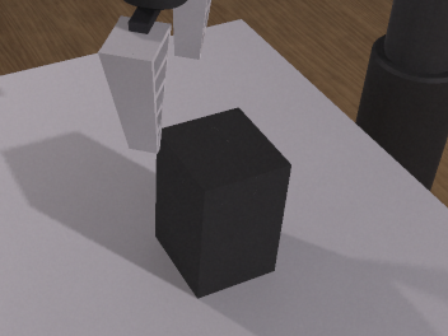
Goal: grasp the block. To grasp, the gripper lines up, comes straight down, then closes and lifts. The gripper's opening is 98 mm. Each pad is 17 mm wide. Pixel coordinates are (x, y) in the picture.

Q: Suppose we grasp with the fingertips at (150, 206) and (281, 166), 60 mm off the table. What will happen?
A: It's held firmly, and lifts cleanly.
